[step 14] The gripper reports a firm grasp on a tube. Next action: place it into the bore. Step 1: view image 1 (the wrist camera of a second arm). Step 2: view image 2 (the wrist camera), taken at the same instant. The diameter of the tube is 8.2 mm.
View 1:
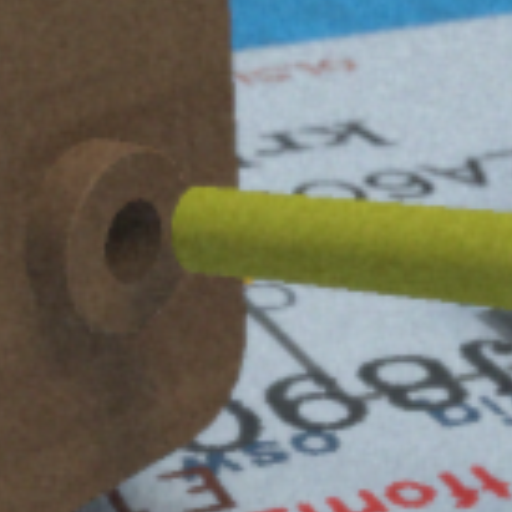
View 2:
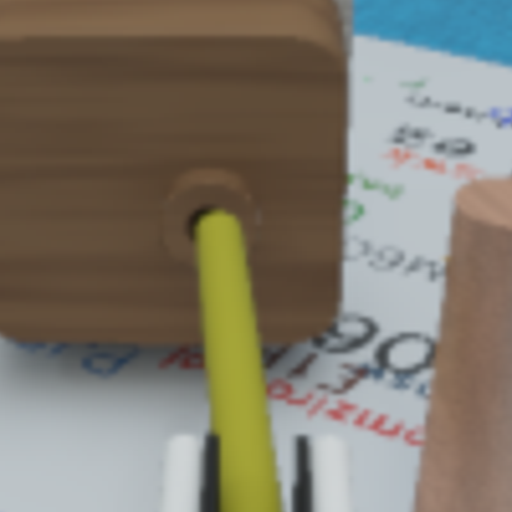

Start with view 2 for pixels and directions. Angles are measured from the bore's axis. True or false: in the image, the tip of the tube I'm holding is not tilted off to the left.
False
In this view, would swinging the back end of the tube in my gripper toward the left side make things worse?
No
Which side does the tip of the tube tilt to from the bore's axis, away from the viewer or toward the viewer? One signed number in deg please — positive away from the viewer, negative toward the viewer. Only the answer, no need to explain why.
5
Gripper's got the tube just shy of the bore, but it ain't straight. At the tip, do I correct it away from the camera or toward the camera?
Toward
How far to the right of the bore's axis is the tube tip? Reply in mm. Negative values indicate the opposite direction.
1.9
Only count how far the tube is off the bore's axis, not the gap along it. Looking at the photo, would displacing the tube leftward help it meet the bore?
Yes
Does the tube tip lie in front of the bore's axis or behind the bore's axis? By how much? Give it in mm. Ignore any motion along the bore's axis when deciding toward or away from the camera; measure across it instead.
2.1 mm in front
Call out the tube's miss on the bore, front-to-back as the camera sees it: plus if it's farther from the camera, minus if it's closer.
-2.1 mm
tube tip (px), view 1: (197, 229)
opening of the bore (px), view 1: (134, 241)
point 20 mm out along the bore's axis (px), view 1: (298, 283)
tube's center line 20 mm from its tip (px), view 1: (377, 247)
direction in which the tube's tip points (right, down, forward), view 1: [-0.78, 0.02, 0.63]
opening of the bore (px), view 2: (208, 227)
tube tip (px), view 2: (218, 234)
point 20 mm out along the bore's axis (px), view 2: (204, 279)
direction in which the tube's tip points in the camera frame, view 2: [-0.07, -0.45, 0.89]
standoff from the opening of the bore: 6.5 mm
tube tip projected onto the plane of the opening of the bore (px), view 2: (219, 218)
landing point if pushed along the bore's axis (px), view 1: (146, 216)
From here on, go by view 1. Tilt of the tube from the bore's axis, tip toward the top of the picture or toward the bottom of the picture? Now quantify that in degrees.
6° down
